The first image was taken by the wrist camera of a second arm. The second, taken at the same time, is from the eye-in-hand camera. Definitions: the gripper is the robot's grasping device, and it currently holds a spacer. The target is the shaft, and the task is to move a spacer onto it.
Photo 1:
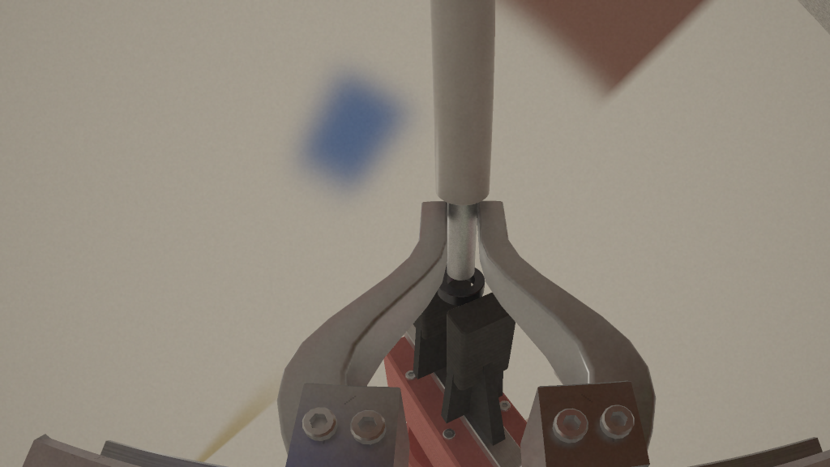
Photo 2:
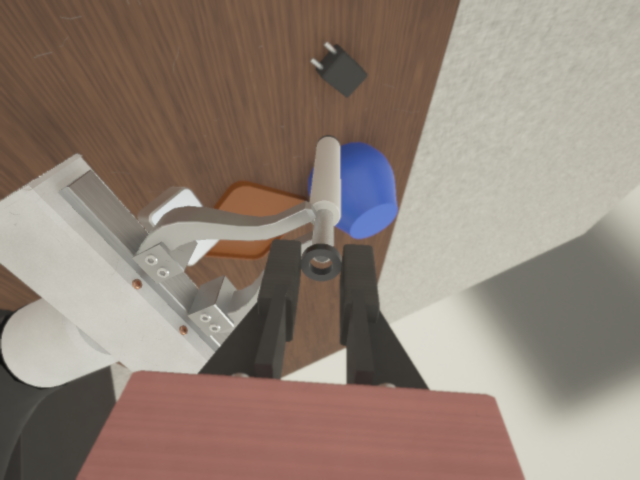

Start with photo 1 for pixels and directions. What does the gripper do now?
It's lined up and straight, so slide it straight on.
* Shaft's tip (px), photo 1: [460, 274]
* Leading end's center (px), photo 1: [460, 279]
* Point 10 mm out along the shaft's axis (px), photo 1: [459, 296]
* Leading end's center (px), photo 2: [321, 259]
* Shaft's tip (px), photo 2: [321, 256]
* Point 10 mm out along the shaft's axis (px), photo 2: [320, 271]
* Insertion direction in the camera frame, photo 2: [0.04, -0.57, 0.82]
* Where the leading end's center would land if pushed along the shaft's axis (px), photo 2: [321, 255]
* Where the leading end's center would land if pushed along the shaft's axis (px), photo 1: [460, 274]
